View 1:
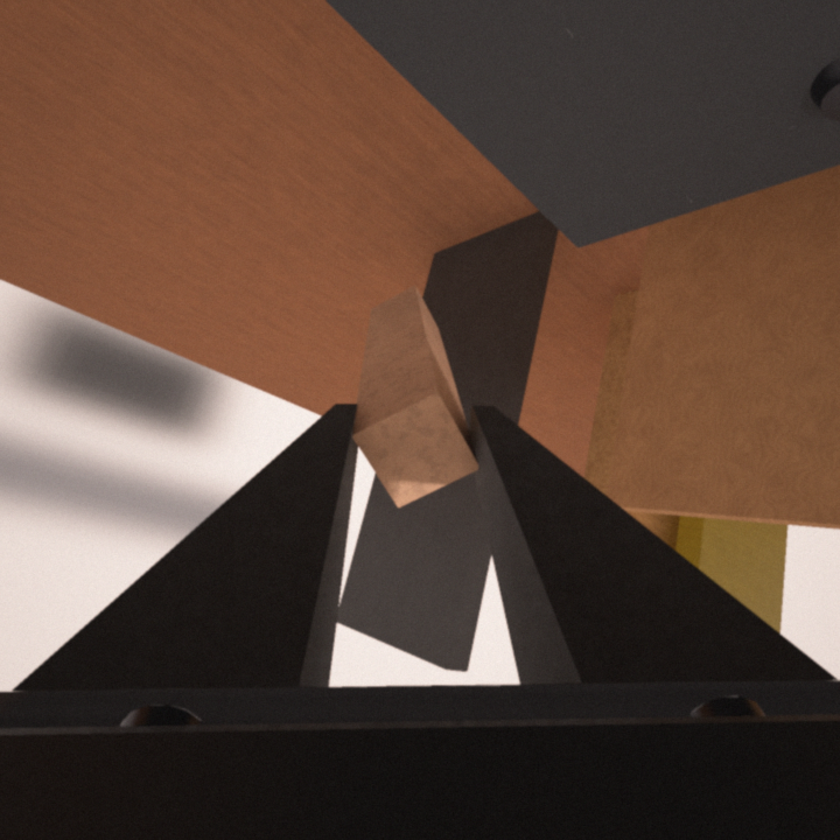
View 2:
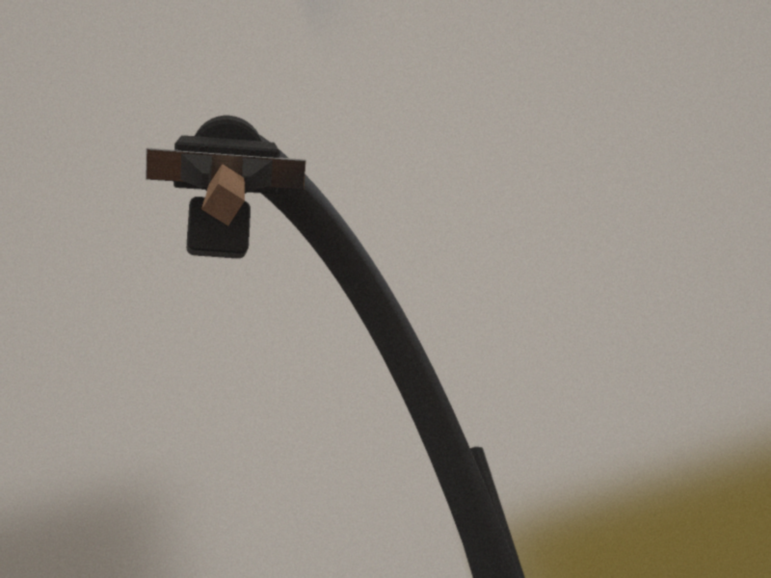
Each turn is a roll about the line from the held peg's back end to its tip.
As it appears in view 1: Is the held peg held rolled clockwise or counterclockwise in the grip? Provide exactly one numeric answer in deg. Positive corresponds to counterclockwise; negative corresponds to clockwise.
29.7
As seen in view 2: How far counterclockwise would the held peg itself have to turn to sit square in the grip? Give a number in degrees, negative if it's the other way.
29.7
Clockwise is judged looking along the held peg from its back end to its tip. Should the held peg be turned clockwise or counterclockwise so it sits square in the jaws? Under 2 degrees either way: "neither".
clockwise
